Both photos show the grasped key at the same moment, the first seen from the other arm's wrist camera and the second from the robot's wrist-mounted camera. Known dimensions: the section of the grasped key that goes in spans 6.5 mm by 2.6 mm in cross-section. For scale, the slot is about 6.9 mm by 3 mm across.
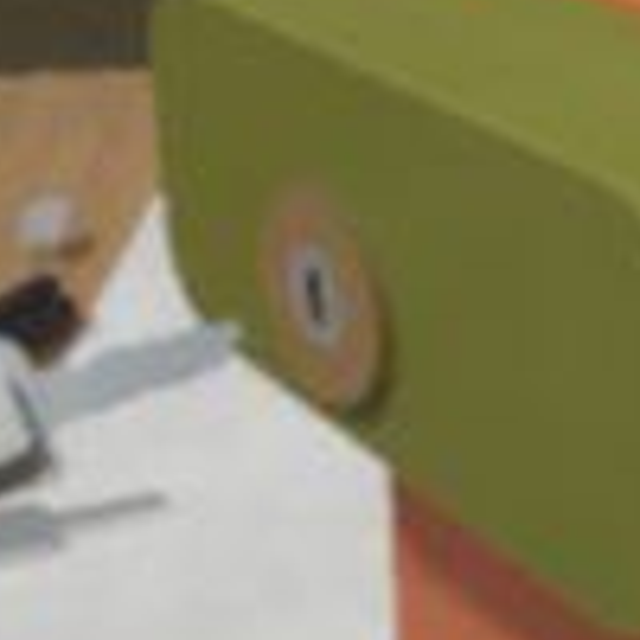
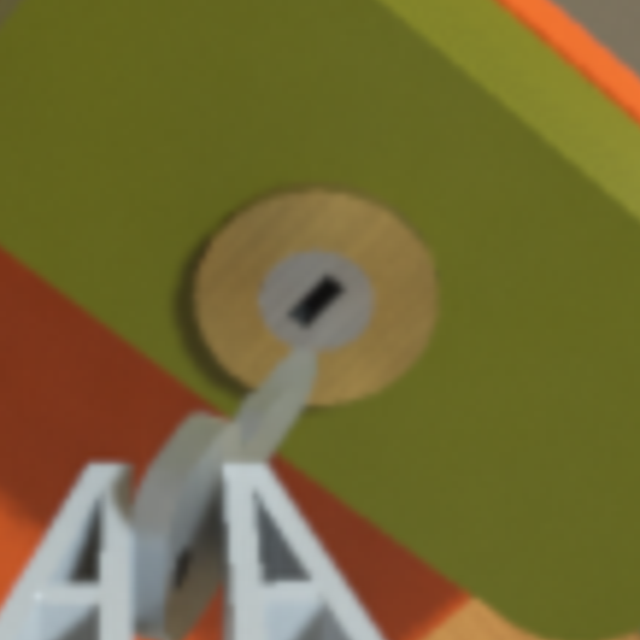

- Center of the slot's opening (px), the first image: (315, 297)
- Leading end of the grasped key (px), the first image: (237, 330)
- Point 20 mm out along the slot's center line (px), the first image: (165, 343)
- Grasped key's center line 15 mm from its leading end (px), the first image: (115, 373)
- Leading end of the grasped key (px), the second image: (306, 357)
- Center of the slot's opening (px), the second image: (316, 301)
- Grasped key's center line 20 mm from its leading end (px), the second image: (237, 456)
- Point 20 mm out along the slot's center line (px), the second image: (311, 399)
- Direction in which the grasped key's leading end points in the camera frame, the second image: [0.40, -0.37, 0.84]
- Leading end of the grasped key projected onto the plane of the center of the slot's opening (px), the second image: (308, 308)
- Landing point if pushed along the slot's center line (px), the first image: (315, 306)
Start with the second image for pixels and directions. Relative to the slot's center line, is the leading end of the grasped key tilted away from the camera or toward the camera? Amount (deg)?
0 degrees
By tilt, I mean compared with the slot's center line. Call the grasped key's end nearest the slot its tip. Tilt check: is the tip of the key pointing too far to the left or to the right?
right
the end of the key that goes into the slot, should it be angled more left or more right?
left
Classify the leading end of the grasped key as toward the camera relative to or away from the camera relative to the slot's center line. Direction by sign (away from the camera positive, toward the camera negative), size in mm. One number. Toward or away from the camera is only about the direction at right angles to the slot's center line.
0.9
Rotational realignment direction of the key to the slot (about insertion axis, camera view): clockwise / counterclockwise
clockwise
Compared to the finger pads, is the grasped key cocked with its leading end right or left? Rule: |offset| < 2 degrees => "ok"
Right
